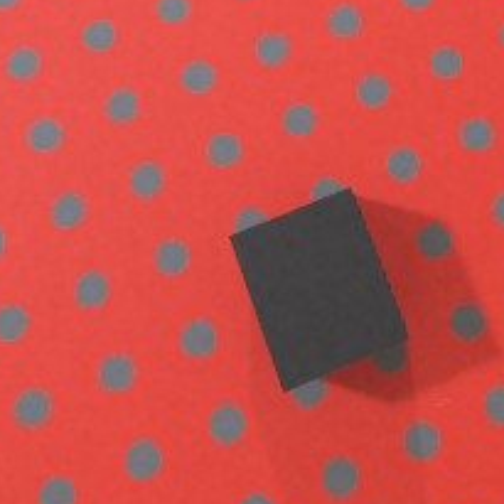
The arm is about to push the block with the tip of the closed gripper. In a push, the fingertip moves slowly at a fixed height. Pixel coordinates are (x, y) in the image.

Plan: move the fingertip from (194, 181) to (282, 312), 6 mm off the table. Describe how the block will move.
It slides, and turns counterclockwise by about 40° (seen from above).
